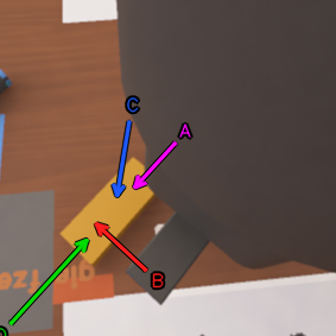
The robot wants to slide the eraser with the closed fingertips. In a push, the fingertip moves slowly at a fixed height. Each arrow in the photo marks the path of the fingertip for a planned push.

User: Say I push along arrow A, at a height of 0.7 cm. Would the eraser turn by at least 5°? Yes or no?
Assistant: No
